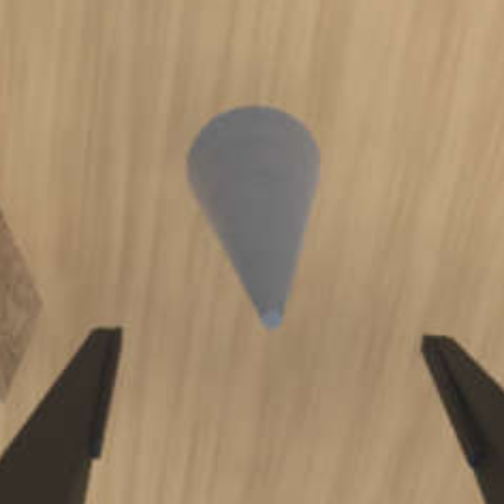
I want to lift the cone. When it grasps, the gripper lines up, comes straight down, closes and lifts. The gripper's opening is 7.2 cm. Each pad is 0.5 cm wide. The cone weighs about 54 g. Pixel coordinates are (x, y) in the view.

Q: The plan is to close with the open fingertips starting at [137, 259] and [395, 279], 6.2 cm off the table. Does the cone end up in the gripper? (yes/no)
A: yes
